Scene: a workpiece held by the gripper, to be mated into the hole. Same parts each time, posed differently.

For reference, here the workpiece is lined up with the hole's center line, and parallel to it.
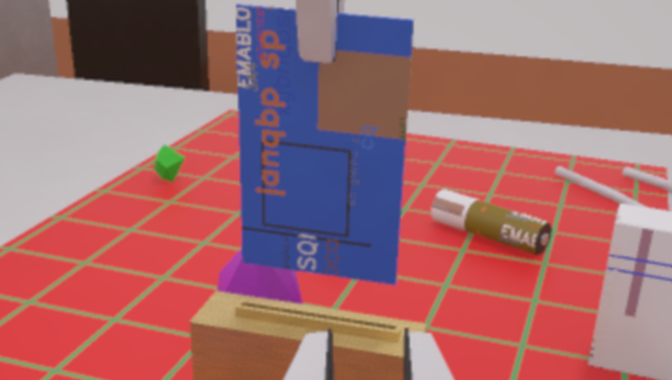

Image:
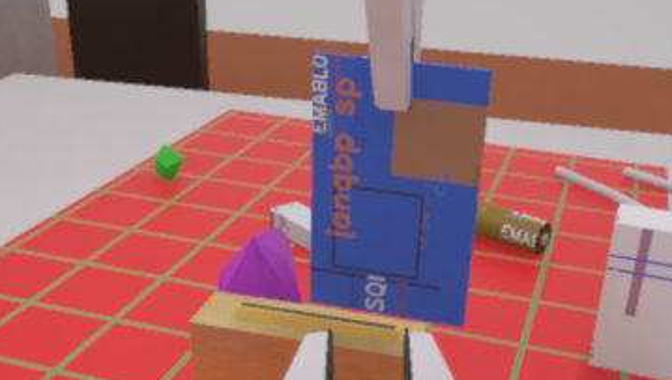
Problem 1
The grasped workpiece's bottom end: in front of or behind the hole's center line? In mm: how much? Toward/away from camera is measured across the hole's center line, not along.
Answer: 5 mm in front
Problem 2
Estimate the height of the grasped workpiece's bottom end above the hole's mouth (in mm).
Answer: 4

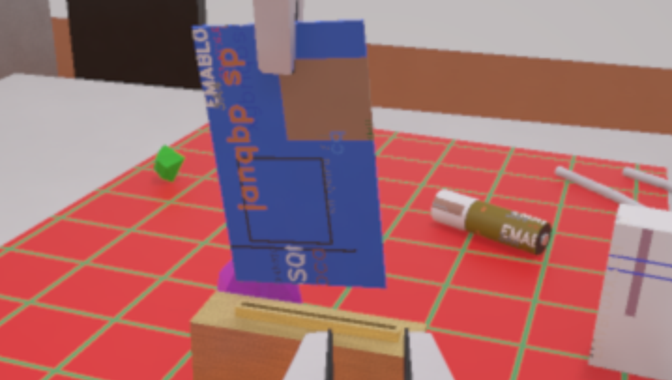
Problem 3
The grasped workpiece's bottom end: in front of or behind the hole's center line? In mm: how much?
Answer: 2 mm in front
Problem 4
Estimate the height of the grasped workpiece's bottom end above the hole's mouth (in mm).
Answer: 13

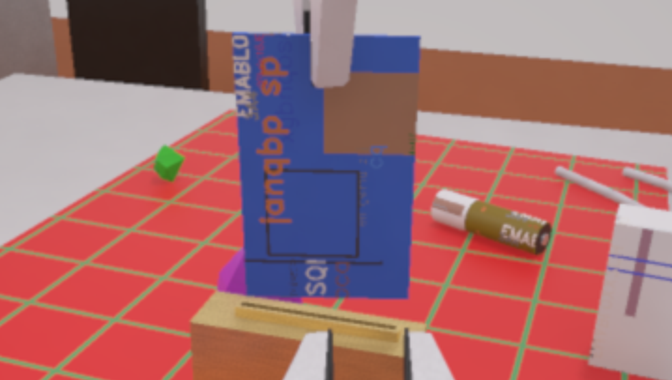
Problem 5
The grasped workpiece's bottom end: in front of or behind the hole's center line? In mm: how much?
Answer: 8 mm in front
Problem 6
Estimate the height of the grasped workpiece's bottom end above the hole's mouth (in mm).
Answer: 11
